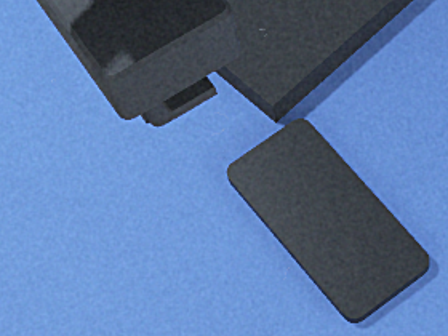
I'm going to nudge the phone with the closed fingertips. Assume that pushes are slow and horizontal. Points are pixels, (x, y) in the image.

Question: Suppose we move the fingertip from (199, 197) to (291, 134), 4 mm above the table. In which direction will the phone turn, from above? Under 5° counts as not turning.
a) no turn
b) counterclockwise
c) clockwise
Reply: c
